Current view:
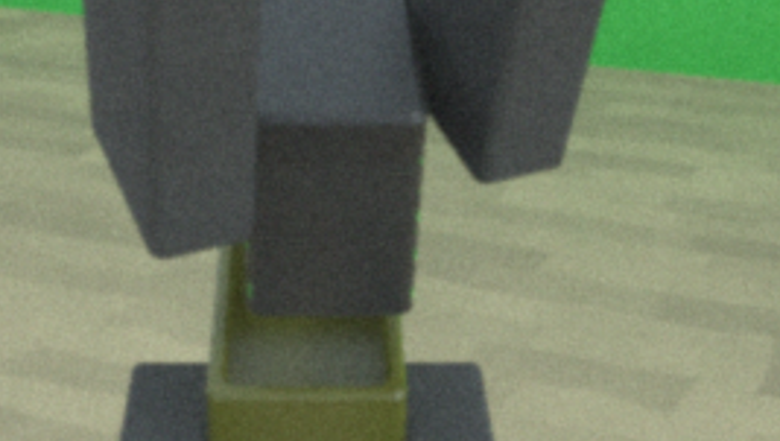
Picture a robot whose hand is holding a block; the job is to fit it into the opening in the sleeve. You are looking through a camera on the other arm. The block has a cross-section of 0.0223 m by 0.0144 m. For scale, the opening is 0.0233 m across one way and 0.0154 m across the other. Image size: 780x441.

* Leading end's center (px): (327, 243)
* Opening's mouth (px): (306, 306)
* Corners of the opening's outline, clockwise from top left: (231, 235), (382, 235), (393, 387), (219, 387)
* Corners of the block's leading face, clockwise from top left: (257, 179), (390, 178), (405, 316), (255, 316)
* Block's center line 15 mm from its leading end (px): (330, 102)
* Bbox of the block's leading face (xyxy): [255, 178, 405, 316]
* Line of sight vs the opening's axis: 52°
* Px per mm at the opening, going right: 10.5
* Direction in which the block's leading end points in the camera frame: [-0.01, 0.75, 0.66]
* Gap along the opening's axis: 7.0 mm
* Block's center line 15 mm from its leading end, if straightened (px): (328, 99)
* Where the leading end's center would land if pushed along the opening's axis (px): (326, 302)

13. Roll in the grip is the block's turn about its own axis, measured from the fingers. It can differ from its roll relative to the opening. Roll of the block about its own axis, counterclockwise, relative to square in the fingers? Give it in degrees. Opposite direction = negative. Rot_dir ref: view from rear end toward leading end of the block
-21

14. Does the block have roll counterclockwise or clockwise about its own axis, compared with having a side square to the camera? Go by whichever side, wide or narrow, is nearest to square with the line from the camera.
Counterclockwise

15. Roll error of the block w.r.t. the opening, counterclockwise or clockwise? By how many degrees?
Counterclockwise, 1°

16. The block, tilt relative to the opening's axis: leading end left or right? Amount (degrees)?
0°

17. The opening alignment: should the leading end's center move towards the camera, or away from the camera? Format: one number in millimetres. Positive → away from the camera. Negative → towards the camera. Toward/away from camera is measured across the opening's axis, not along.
-0.5

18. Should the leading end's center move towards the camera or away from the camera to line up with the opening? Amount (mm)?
Towards, 0.5 mm

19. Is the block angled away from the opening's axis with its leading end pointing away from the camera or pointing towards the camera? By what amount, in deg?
Away, 2°

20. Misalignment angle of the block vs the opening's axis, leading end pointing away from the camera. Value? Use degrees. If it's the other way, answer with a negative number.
+2

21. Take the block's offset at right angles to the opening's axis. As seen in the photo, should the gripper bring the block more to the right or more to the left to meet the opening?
It should bring it more to the left.

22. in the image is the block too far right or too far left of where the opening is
too far right
